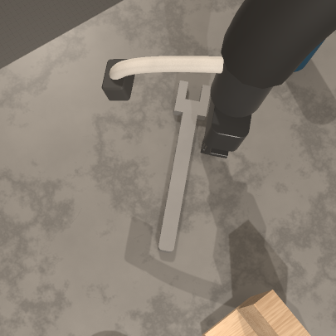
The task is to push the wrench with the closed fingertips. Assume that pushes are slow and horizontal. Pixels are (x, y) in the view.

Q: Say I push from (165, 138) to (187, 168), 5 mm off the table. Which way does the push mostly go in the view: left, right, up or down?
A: down

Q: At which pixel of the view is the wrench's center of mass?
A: (181, 157)

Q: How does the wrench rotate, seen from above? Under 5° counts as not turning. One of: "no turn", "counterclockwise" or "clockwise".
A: no turn
